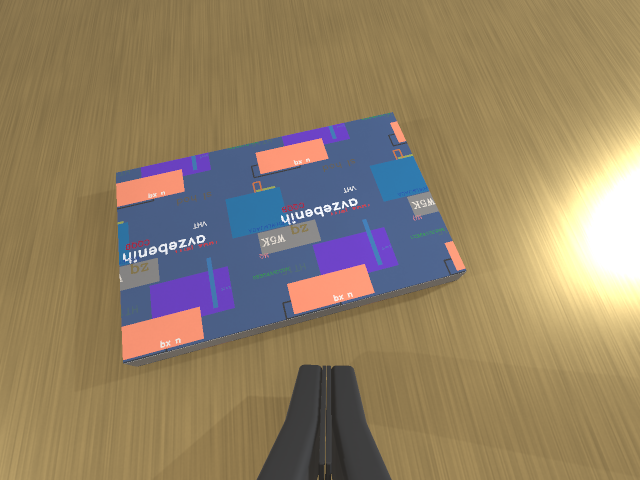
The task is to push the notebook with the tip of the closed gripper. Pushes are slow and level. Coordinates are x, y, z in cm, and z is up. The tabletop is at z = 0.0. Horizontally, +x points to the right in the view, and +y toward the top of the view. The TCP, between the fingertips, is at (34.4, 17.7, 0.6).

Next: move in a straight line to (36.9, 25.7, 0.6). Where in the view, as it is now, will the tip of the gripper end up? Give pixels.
(380, 203)

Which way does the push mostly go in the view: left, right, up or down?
up

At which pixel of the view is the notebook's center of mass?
(280, 224)

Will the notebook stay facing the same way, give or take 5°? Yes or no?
No
